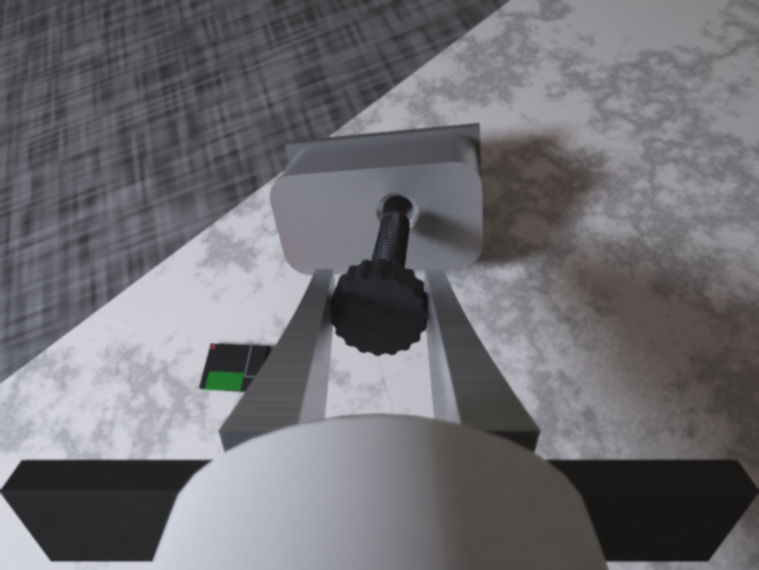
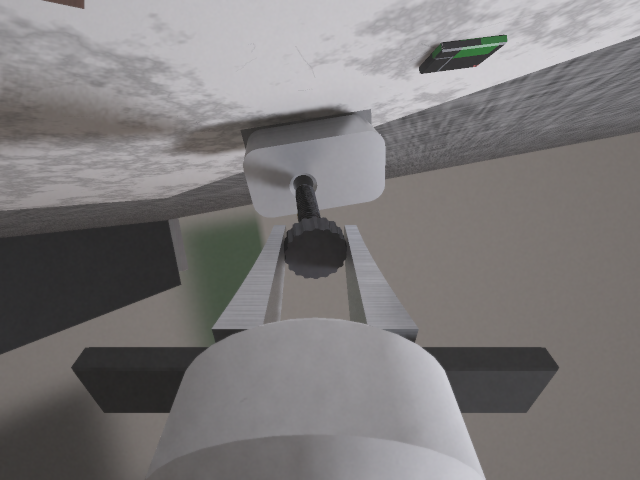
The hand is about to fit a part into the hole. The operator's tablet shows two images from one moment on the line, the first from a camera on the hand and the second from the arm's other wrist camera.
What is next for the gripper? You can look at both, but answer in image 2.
It's lined up and straight, so slide it straight in.
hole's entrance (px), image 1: (397,212)
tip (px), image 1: (395,224)
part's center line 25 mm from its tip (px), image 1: (388,262)
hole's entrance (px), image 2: (303,185)
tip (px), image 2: (304,192)
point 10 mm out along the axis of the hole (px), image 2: (305,194)
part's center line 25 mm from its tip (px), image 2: (309,218)
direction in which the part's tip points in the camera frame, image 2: [-0.11, -0.57, 0.82]
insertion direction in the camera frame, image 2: [-0.11, -0.57, 0.82]
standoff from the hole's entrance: 8 mm
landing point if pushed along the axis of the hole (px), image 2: (303,185)
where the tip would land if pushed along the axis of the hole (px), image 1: (397,213)
